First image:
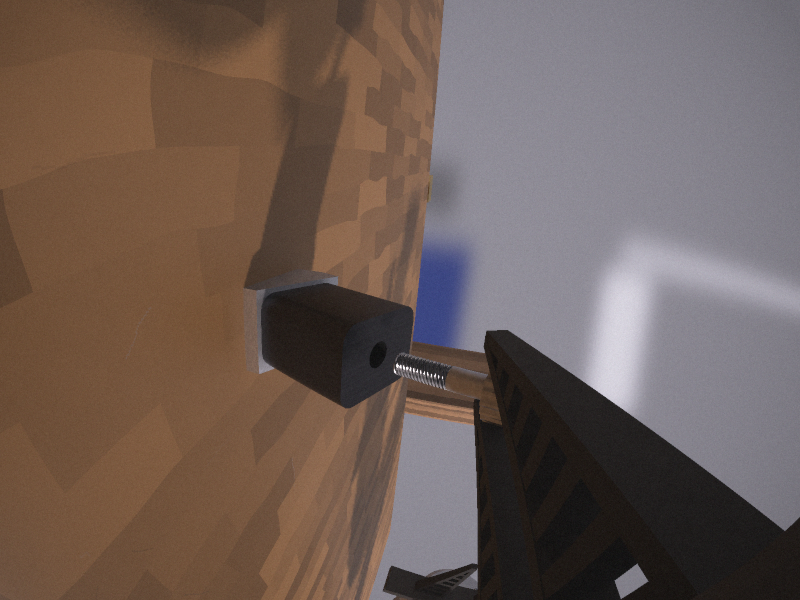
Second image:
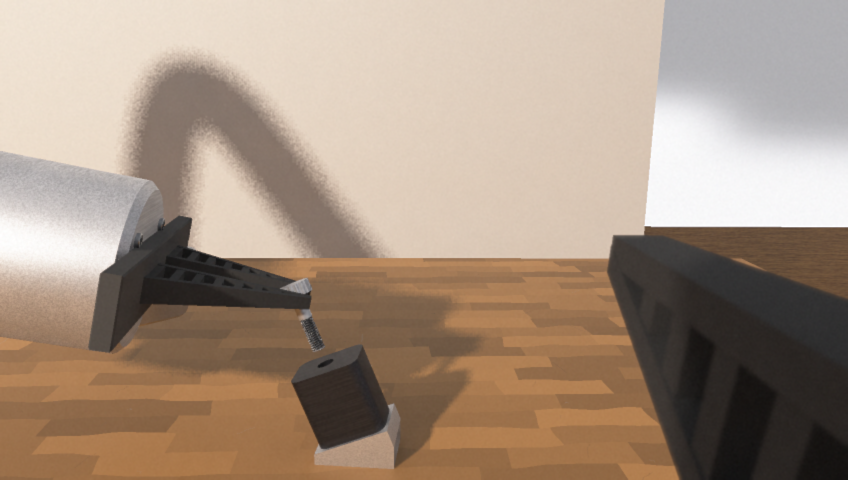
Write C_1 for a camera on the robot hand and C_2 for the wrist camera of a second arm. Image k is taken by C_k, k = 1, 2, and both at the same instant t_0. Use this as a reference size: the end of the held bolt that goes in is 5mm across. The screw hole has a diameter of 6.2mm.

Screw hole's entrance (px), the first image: (378, 354)
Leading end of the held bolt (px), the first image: (399, 363)
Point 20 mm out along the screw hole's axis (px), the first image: (462, 386)
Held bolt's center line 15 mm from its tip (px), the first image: (465, 382)
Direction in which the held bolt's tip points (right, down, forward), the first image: [-0.82, -0.15, 0.56]
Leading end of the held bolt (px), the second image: (319, 349)
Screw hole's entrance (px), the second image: (325, 363)
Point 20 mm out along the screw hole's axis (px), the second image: (303, 312)
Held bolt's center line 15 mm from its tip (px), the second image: (302, 310)
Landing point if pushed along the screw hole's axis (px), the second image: (325, 363)
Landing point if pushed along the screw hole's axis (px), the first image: (378, 355)
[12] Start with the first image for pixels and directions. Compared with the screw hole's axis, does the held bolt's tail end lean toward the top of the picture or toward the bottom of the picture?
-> Up
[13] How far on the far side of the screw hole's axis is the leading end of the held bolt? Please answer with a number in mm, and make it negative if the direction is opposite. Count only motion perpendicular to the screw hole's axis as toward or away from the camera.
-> -0.1
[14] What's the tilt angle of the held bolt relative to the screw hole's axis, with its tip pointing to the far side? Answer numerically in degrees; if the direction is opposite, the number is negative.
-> 4.2
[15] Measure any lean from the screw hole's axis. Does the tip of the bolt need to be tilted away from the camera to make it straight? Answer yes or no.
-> no
